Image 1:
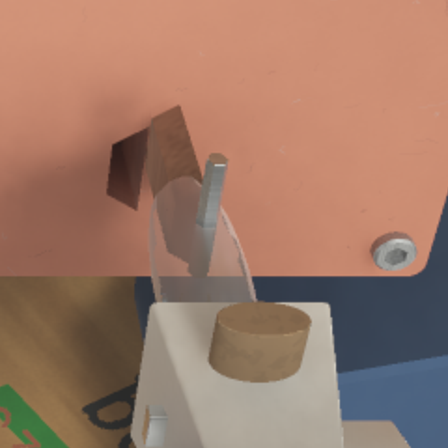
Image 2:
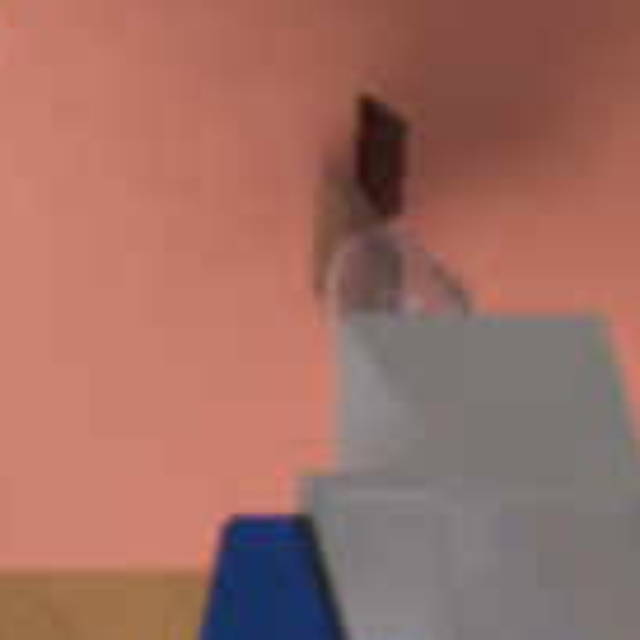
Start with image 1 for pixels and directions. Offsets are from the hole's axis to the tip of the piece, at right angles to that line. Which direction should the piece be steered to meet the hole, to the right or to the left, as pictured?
It should be steered to the left.
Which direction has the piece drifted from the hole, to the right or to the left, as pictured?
It has drifted to the right.
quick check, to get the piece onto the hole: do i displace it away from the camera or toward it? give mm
away from the camera, 3.6 mm
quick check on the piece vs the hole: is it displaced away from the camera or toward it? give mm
toward the camera, 3.6 mm
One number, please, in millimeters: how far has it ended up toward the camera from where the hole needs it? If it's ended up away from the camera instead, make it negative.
+3.6 mm
